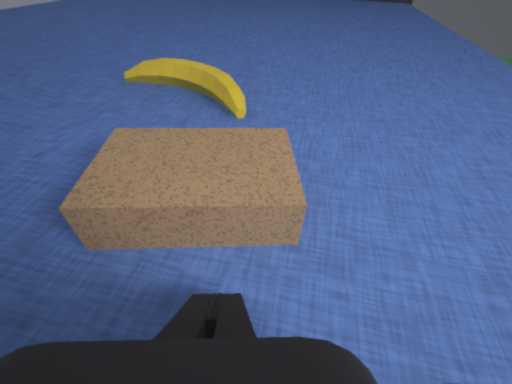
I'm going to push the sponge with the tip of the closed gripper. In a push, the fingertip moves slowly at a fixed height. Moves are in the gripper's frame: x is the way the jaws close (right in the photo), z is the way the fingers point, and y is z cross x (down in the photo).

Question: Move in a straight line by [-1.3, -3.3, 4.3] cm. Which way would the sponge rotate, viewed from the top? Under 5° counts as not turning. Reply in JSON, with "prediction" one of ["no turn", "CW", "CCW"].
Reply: {"prediction": "no turn"}
